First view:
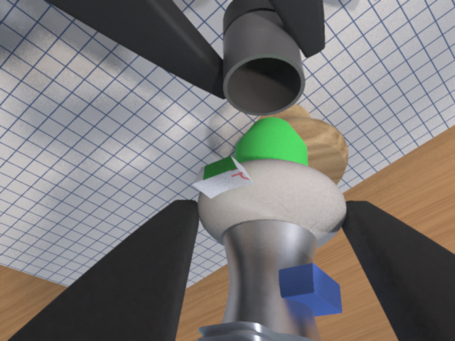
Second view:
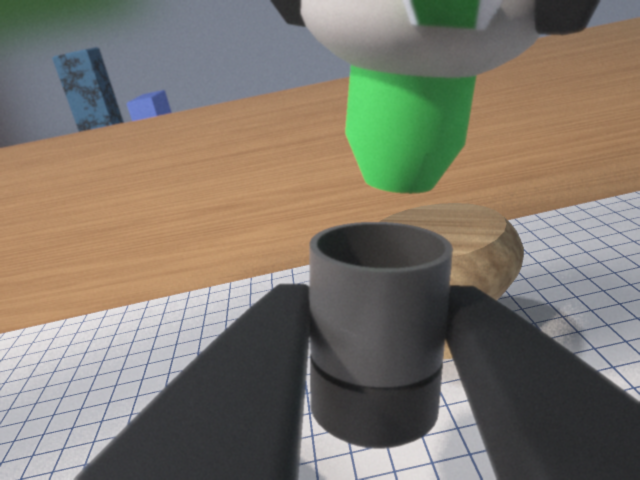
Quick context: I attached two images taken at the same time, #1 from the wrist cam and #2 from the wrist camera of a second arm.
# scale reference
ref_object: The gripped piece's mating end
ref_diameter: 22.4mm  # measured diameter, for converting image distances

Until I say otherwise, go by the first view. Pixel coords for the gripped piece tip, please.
(271, 131)
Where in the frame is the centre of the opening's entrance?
(264, 87)
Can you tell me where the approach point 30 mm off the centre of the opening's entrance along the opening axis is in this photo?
(271, 163)
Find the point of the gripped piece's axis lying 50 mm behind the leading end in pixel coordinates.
(269, 279)
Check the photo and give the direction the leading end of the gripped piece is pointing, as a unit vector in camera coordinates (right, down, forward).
[0.07, -0.80, 0.59]
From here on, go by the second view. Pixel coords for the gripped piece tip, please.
(399, 182)
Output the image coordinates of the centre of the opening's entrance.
(380, 243)
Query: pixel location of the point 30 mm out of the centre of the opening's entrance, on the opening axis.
(387, 72)
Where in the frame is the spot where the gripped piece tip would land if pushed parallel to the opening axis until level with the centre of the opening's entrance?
(397, 225)
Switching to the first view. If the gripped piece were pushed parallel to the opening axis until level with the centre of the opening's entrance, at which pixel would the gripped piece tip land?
(269, 112)
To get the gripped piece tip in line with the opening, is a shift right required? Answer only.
No
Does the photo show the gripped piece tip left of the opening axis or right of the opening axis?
Right
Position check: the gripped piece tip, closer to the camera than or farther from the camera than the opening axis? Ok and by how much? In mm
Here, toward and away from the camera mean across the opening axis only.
Farther, 11 mm
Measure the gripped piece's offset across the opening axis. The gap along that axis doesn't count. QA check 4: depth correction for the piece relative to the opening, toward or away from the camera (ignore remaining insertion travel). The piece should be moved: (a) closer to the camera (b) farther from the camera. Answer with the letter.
a
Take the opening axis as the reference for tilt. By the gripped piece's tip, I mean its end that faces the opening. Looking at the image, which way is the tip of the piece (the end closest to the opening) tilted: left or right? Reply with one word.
right
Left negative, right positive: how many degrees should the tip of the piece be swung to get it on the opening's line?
-4.6°
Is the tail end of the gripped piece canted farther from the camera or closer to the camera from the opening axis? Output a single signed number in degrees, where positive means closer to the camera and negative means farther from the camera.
1.1
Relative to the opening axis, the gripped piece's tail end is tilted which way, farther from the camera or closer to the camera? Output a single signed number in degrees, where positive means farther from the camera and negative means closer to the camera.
-1.1
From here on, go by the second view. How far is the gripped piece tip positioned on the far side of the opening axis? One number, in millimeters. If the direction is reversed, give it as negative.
11
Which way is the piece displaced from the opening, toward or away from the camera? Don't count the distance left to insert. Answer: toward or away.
away
